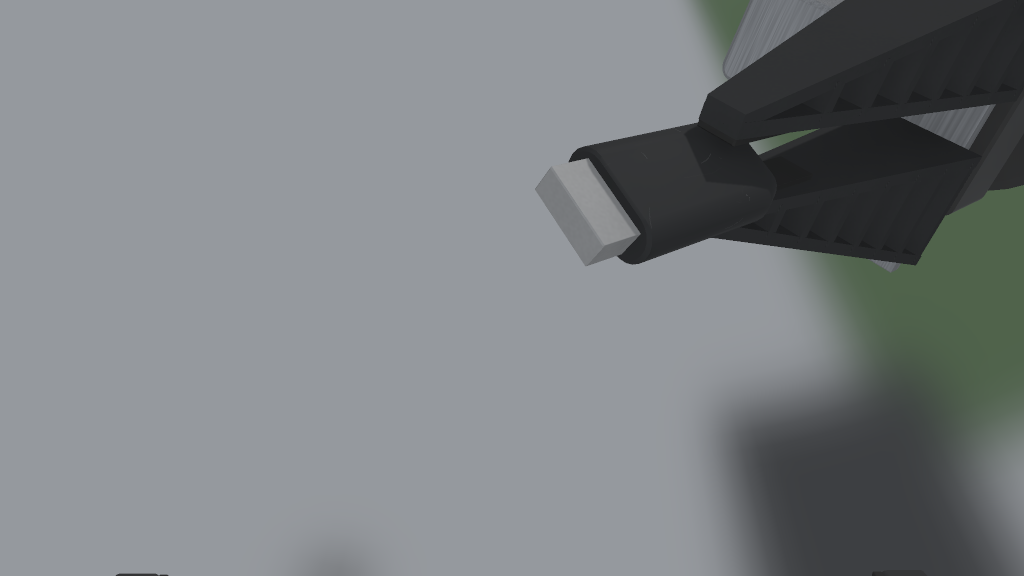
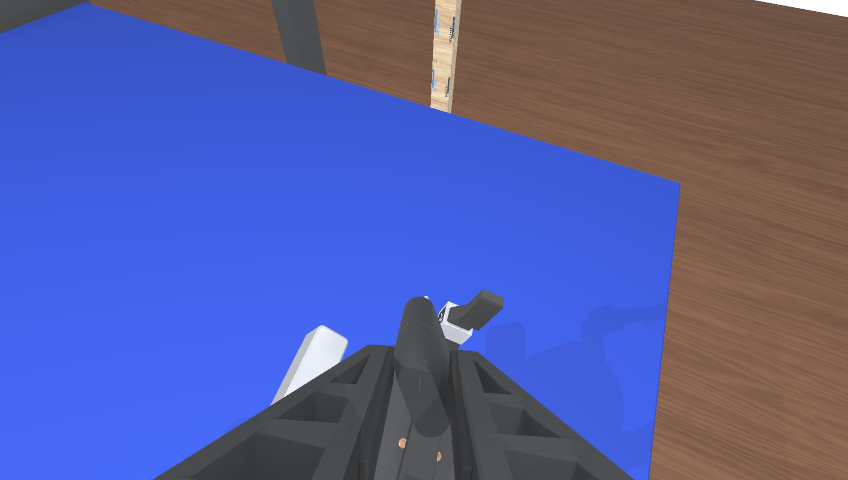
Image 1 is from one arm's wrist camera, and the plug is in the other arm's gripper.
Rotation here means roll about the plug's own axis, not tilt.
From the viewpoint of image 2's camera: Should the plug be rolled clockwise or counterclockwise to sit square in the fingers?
Clockwise

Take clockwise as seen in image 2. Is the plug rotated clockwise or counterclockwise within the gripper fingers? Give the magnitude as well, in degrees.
Counterclockwise, 23 deg

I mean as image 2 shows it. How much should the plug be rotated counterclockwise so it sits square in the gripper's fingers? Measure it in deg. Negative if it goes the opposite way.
-23

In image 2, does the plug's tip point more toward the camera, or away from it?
Away

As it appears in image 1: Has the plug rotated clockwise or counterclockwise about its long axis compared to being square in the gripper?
Clockwise
